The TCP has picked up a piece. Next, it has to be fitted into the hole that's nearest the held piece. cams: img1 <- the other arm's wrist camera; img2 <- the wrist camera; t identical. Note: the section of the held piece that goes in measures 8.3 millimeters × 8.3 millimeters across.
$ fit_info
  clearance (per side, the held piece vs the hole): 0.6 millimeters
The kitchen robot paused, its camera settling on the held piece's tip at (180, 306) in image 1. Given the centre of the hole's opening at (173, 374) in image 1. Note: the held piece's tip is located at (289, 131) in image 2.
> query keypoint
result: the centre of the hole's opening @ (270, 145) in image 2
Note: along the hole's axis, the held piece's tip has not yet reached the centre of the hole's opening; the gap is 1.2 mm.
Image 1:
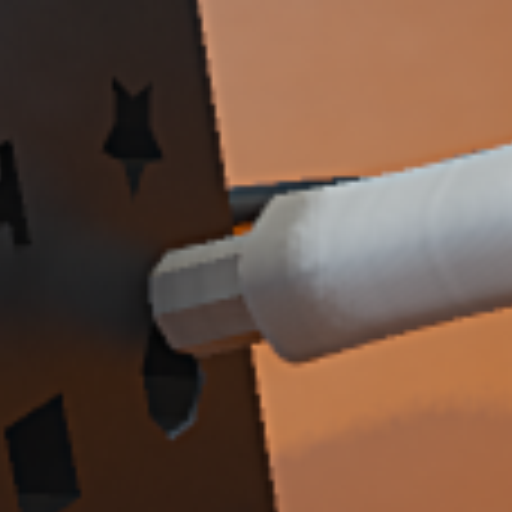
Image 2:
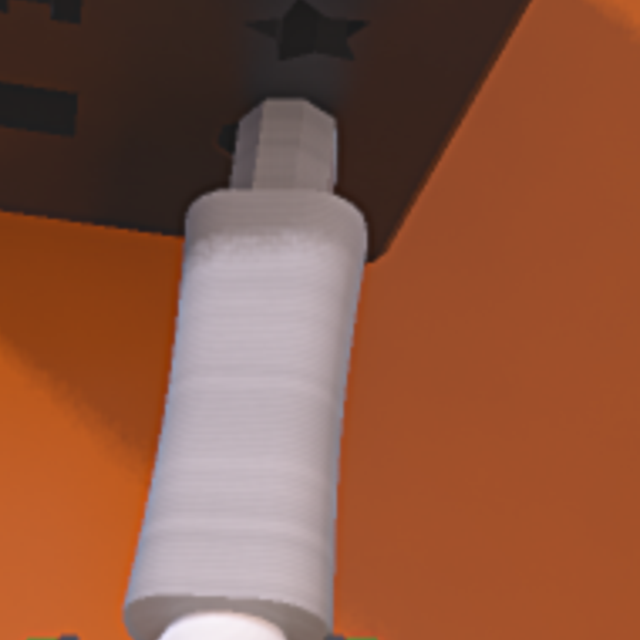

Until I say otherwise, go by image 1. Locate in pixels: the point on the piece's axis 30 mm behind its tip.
(482, 233)
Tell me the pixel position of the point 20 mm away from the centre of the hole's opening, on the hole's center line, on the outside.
(388, 383)
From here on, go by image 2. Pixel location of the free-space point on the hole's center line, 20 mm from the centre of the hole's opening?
(248, 354)
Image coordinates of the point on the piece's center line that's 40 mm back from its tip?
(238, 540)
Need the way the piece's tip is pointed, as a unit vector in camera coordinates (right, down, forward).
[0.12, -0.83, 0.54]
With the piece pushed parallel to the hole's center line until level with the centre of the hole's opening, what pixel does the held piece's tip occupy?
(290, 118)
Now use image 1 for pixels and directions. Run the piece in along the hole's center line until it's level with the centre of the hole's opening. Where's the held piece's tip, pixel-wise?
(167, 305)
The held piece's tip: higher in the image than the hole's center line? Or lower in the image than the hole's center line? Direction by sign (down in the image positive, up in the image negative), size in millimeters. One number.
-5.7
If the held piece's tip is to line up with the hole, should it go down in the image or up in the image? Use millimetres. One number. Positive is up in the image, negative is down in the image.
-5.7
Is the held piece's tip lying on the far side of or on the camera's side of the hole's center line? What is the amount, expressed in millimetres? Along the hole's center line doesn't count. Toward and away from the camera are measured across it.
camera's side, 1.0 mm
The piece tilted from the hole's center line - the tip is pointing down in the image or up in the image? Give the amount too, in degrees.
down, 13°
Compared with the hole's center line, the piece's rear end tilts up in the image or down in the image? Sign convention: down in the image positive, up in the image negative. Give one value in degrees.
-13
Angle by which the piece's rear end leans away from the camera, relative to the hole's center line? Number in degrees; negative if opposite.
-7
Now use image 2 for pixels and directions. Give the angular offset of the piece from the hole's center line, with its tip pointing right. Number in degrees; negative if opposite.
1
